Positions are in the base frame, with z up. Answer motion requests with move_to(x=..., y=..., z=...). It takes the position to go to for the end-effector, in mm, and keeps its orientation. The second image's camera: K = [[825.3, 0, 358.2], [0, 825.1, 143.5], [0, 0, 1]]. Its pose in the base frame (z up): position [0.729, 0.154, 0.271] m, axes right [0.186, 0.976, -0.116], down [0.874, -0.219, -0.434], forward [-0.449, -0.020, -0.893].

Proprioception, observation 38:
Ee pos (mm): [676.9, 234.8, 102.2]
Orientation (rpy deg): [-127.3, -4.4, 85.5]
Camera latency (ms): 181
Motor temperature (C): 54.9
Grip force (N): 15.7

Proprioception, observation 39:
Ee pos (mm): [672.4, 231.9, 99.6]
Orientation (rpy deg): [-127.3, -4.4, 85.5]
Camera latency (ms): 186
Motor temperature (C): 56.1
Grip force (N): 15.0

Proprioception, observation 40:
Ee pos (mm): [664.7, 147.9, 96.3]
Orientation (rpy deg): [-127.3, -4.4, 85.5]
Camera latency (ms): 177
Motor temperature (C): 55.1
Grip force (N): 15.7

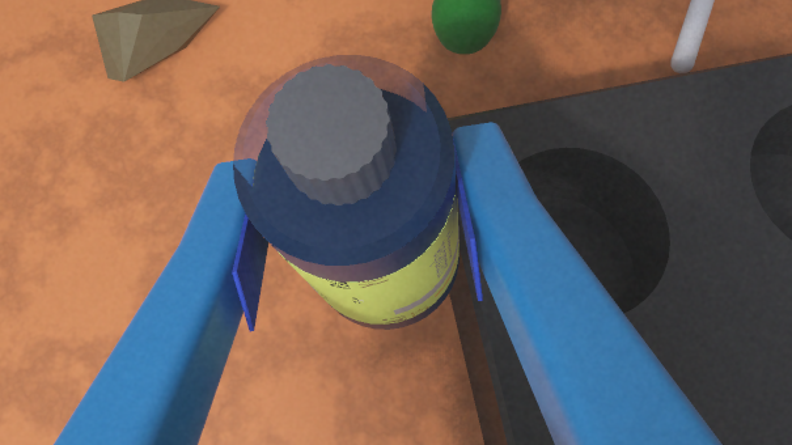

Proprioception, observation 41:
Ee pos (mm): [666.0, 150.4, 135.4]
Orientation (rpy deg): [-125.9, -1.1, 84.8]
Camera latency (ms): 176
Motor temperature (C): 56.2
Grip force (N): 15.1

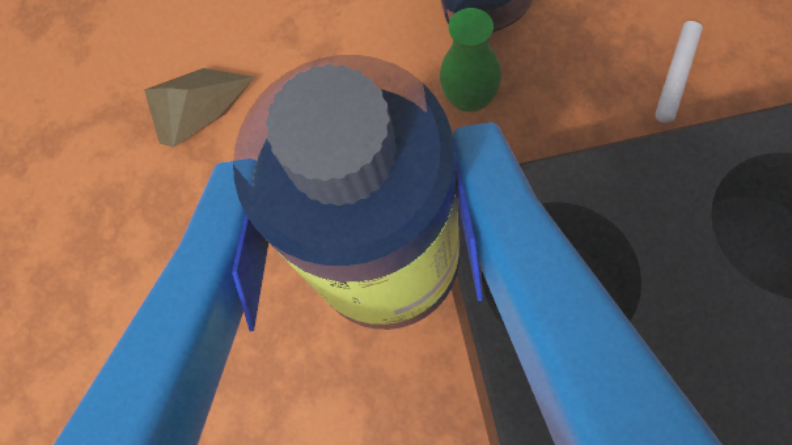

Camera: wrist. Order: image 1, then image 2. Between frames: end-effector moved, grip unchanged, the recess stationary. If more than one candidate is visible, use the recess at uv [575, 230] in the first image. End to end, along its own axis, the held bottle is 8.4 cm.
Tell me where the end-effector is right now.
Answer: [666.0, 150.4, 135.4]
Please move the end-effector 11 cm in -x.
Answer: move_to(x=556.0, y=150.4, z=135.4)
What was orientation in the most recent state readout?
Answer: [-125.9, -1.1, 84.8]
